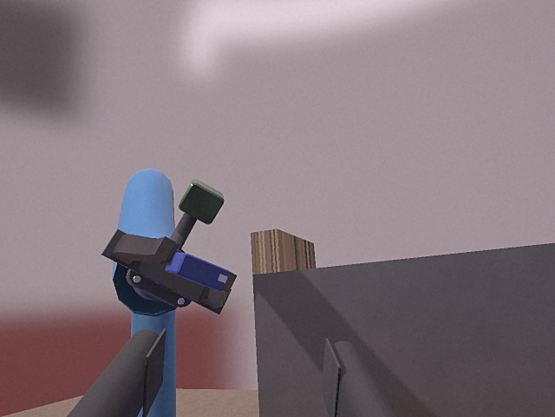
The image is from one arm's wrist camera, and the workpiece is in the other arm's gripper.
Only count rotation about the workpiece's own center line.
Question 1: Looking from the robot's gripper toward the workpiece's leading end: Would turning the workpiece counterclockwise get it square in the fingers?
Yes

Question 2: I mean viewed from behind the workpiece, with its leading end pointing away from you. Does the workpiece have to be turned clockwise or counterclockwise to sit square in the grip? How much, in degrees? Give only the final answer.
7° counterclockwise
